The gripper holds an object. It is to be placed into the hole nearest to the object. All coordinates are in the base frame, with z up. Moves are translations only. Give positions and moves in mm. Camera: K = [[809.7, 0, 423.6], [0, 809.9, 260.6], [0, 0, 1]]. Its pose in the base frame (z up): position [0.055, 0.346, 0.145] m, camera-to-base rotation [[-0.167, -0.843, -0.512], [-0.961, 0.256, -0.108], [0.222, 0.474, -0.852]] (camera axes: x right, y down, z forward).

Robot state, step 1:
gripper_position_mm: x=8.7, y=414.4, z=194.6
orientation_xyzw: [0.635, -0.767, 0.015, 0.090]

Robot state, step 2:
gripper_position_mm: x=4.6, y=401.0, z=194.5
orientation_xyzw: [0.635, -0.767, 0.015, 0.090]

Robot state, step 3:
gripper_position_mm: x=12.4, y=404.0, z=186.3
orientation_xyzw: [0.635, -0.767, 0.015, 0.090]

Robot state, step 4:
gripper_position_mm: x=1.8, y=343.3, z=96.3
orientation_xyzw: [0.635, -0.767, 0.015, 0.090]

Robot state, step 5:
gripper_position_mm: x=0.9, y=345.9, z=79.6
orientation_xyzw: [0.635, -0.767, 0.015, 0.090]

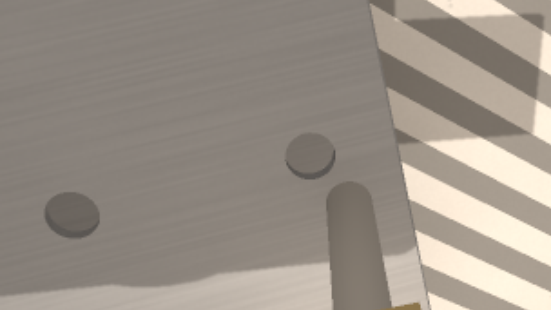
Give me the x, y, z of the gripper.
x=0.9, y=345.9, z=79.6
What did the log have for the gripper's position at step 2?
x=4.6, y=401.0, z=194.5
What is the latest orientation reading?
[0.635, -0.767, 0.015, 0.090]
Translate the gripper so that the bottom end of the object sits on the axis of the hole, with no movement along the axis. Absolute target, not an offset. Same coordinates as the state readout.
x=8.7, y=350.1, z=79.6
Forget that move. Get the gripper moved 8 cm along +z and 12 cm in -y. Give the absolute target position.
x=0.9, y=225.9, z=159.6
